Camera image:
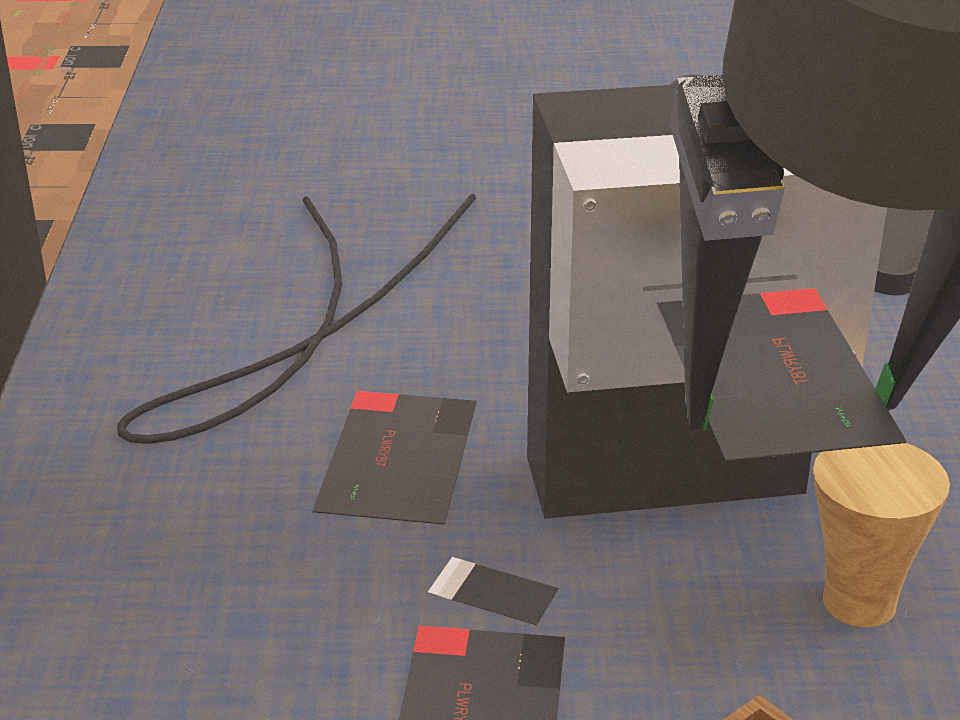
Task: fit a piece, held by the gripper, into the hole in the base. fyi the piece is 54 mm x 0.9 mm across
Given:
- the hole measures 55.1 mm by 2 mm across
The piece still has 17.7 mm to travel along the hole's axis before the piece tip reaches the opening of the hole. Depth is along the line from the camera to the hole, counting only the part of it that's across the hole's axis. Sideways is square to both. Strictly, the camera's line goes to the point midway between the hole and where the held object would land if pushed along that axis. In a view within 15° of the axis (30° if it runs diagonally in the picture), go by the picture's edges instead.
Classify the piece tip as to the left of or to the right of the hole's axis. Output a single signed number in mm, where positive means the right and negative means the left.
+2.1

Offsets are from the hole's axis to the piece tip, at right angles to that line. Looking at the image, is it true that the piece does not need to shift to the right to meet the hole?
Yes

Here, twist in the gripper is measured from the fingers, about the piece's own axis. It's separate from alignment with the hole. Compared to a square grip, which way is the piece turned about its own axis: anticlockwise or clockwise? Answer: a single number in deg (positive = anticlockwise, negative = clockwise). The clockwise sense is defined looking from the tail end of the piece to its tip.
0

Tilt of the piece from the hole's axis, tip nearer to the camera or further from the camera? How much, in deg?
0°

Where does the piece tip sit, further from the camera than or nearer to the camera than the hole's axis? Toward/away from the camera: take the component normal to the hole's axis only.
Nearer

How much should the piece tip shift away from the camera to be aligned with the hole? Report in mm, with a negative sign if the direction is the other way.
+4.8
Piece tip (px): [735, 296]
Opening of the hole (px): [721, 282]
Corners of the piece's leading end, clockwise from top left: [660, 301], [810, 288], [810, 290], [660, 304]
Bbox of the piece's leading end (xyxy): [660, 288, 810, 304]
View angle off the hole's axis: 35°
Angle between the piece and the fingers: 72°
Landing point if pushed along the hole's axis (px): [721, 269]
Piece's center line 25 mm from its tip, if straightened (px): [757, 336]
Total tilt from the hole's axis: 0°
